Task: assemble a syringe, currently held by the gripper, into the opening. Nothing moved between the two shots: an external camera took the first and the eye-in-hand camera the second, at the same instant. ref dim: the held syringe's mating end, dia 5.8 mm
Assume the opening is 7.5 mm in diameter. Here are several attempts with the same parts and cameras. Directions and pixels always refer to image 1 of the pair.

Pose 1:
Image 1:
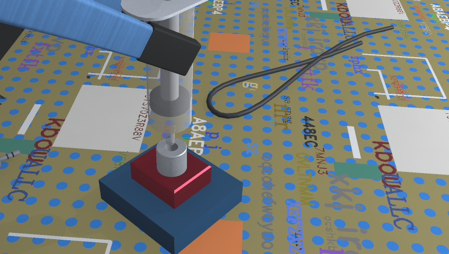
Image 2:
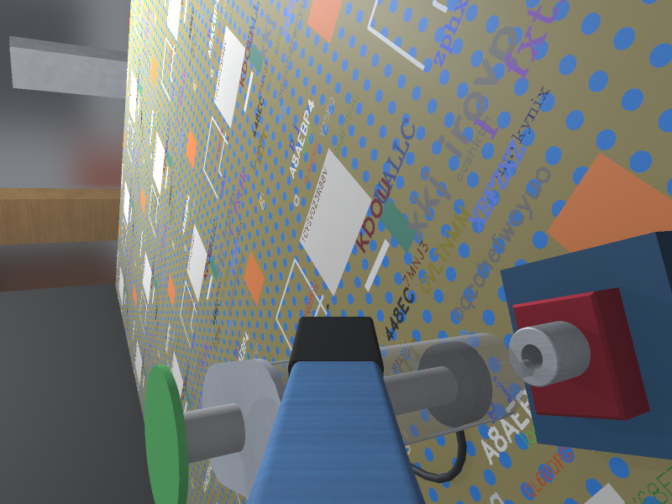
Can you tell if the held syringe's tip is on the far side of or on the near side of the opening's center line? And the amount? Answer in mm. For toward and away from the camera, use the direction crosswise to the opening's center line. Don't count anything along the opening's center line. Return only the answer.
Far side, 3.4 mm

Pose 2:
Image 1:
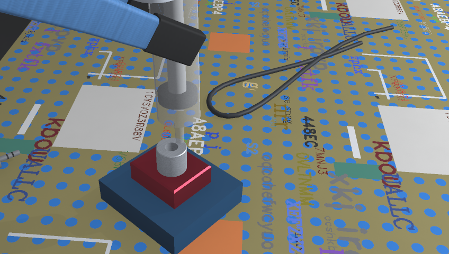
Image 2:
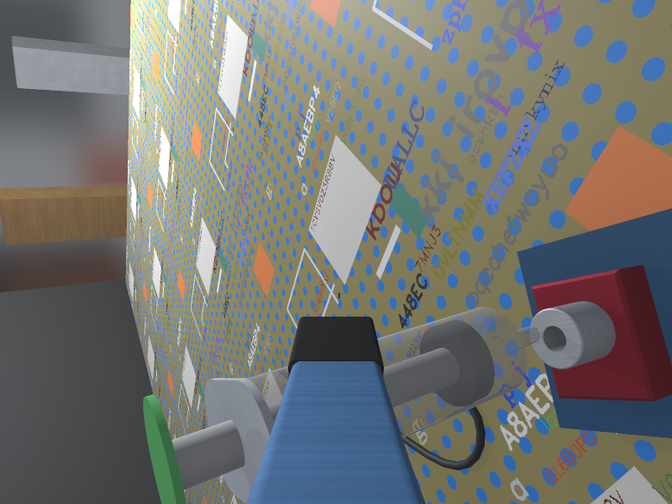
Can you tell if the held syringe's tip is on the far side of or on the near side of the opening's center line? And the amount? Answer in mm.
Far side, 1.6 mm

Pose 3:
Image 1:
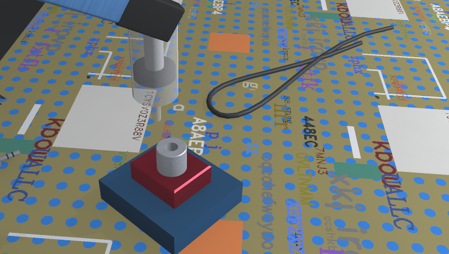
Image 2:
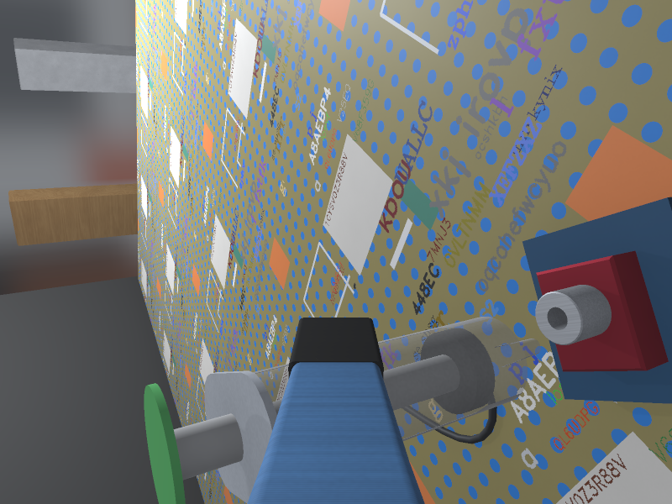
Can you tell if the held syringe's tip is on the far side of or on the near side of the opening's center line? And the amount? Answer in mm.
Near side, 0.3 mm

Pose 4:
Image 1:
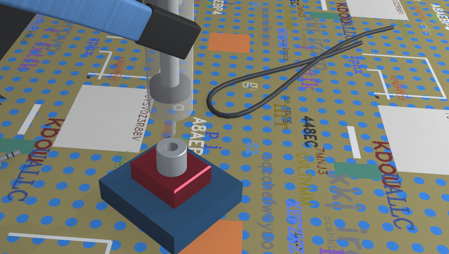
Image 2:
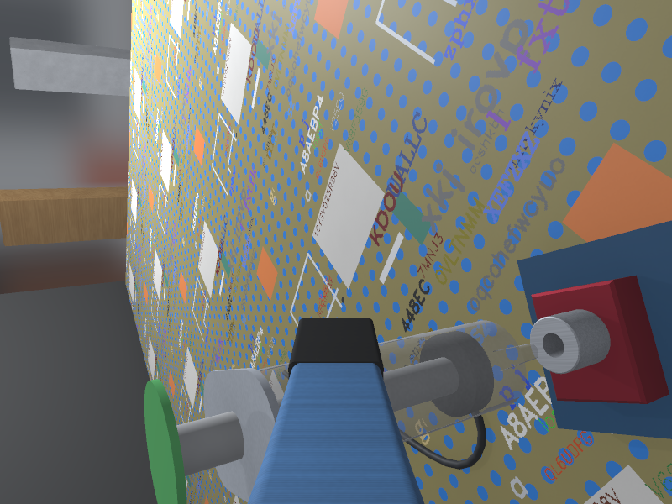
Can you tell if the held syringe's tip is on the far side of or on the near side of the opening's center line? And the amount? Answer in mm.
0.0 mm
